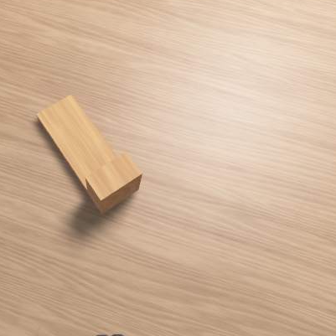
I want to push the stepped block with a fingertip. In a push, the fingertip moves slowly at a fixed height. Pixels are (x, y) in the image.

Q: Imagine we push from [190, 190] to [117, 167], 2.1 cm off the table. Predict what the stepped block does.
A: It slides, and turns clockwise by about 5° (seen from above).
